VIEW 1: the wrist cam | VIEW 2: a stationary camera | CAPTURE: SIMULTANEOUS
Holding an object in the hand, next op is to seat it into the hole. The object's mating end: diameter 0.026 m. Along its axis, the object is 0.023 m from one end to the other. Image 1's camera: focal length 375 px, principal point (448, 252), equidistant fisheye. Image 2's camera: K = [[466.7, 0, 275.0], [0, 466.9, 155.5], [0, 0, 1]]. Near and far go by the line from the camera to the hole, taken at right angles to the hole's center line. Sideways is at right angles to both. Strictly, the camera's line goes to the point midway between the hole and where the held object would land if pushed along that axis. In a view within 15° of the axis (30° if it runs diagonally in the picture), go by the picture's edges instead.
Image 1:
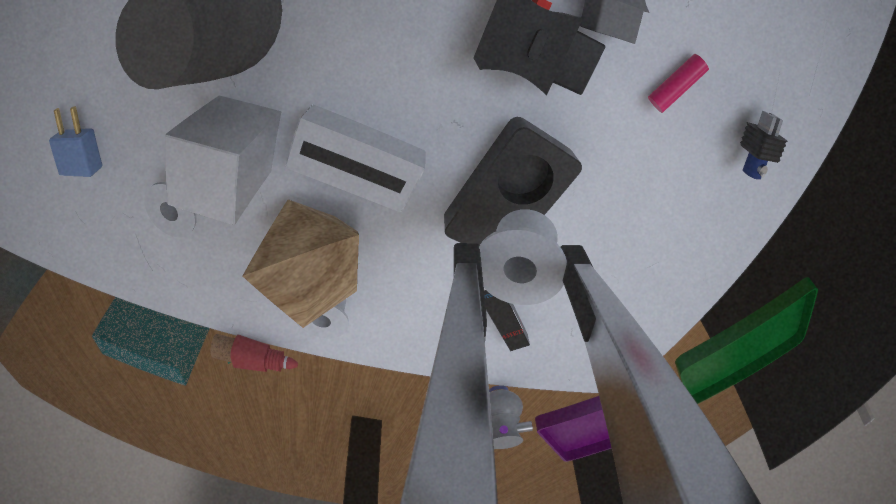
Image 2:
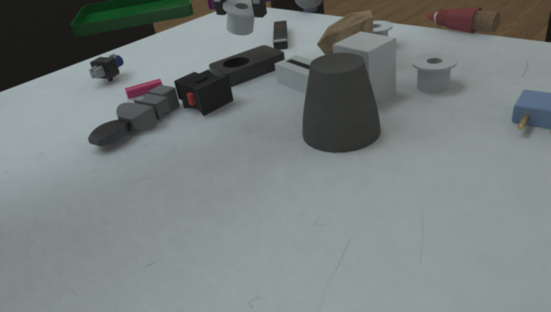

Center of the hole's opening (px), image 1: (526, 180)
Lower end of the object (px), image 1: (526, 236)
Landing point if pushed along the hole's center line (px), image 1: (513, 197)
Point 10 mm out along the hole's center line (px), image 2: (234, 52)
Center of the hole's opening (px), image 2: (236, 62)
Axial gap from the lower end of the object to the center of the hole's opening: 31 mm
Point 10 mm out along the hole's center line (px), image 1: (530, 191)
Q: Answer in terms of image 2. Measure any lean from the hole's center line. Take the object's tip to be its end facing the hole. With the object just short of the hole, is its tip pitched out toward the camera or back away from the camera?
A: Back away from the camera
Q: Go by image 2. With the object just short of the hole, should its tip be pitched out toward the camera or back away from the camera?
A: Out toward the camera
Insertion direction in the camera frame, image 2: [0.13, 0.84, 0.53]
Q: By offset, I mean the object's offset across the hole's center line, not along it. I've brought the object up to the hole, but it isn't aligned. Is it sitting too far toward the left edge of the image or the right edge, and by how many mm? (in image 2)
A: The right edge, 9 mm
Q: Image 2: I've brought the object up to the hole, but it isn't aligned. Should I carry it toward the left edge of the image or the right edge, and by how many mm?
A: The left edge, 9 mm
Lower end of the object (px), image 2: (239, 28)
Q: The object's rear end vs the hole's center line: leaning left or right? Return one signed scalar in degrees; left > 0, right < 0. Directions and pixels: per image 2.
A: -13
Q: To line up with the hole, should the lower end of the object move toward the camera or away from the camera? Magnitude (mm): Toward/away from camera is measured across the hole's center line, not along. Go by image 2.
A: Toward, 5 mm
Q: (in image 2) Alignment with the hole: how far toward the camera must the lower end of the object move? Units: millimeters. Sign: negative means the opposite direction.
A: 5
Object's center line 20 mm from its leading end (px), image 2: (241, 9)
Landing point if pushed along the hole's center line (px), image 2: (245, 58)
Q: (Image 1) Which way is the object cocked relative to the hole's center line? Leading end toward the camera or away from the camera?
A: Away
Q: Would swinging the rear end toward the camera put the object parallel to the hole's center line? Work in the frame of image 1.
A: No
